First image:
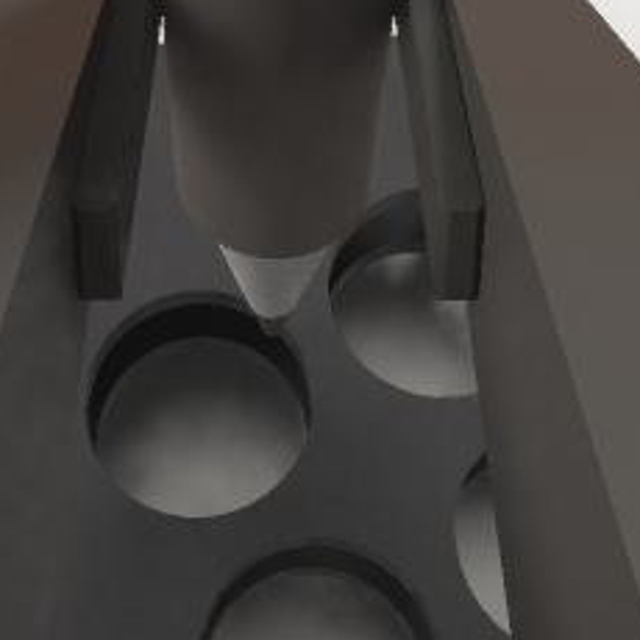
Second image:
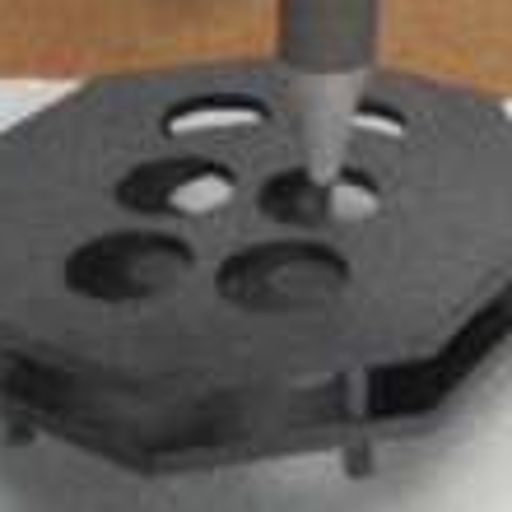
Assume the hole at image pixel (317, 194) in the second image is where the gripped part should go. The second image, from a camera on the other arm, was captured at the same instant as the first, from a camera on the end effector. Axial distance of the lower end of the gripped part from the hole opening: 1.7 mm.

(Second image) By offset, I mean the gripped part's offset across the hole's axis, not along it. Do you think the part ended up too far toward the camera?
Yes
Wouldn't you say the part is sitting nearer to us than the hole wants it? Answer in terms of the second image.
Yes
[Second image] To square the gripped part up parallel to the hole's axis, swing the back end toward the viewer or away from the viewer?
Away
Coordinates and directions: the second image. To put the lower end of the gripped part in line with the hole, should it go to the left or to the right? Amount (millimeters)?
0.5 mm left
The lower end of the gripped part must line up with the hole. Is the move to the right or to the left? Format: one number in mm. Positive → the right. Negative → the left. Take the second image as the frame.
-0.5
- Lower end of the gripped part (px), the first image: [272, 328]
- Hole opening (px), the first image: [198, 399]
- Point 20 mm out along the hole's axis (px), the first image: [193, 336]
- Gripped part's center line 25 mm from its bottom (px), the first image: [274, 213]
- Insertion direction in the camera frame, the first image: [-0.02, 0.50, 0.86]
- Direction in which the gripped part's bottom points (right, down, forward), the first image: [-0.01, 0.58, 0.81]
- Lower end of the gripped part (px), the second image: [321, 214]
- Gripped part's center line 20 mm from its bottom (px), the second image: [324, 117]
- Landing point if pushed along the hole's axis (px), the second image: [322, 222]
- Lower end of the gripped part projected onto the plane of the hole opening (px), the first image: [271, 334]
